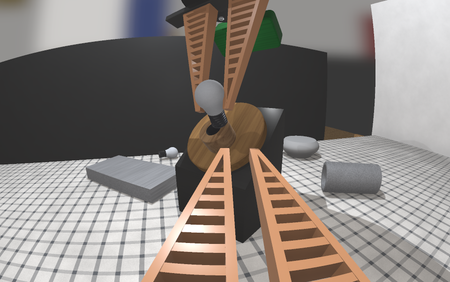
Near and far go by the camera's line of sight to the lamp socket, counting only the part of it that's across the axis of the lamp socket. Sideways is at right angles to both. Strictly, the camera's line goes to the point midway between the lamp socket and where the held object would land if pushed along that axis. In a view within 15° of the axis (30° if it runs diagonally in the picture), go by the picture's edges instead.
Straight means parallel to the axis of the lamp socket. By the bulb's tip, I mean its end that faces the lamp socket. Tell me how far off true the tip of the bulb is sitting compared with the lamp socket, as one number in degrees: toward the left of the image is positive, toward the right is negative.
11°
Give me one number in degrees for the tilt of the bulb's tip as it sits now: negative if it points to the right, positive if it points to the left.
+11°
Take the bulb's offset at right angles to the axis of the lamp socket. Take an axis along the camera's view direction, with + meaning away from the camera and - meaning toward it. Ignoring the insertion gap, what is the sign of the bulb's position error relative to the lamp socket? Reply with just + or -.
-
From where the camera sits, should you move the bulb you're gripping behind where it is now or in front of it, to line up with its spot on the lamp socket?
Behind
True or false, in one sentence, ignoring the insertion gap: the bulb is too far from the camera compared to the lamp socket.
False, it is not too far from the camera.
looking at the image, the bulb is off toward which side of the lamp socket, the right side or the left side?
the right side
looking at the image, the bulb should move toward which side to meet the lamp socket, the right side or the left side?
the left side
